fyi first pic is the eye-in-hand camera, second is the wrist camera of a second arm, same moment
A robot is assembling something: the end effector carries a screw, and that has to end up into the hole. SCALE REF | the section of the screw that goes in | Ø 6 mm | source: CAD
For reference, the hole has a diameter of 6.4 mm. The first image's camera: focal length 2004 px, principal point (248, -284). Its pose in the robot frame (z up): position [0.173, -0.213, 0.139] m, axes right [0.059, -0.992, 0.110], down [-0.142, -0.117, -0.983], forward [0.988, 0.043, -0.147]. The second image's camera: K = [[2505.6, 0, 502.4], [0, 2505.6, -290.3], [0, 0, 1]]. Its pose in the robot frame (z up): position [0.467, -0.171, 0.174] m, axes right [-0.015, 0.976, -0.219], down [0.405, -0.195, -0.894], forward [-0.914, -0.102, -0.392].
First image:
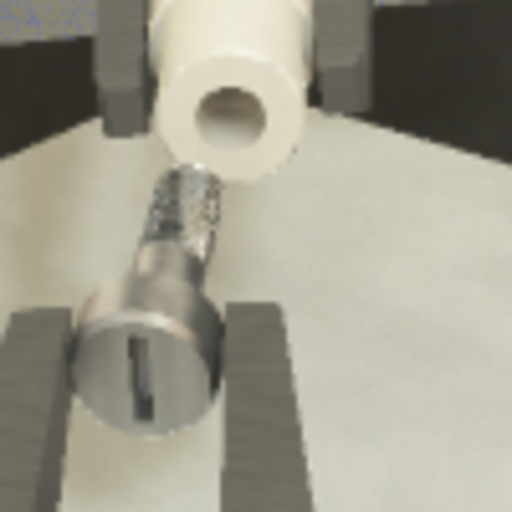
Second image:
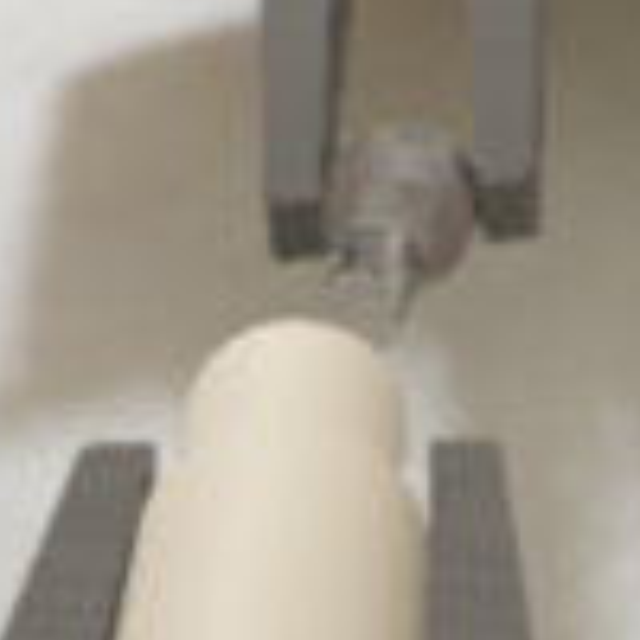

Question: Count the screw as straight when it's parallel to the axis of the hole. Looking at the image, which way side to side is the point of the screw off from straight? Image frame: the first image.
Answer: Right

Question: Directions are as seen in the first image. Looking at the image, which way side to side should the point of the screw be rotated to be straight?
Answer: Left

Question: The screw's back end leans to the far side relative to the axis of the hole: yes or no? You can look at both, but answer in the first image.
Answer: yes
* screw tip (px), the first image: (190, 191)
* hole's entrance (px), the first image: (230, 119)
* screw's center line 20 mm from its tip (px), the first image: (148, 352)
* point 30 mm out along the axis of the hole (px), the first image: (225, 311)
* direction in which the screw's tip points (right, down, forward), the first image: [0.13, -0.38, 0.92]
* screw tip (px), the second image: (355, 318)
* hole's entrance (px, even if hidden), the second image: (297, 415)
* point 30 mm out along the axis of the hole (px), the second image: (320, 196)
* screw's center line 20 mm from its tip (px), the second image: (401, 206)
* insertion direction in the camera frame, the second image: [0.02, 0.26, -0.96]
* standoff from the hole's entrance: 12 mm
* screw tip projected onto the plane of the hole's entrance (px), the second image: (349, 414)
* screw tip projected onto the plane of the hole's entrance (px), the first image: (195, 122)

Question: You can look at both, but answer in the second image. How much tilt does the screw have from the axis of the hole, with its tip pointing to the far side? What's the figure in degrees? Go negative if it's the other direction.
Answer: -4

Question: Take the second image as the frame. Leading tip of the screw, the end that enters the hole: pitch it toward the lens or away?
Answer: Away
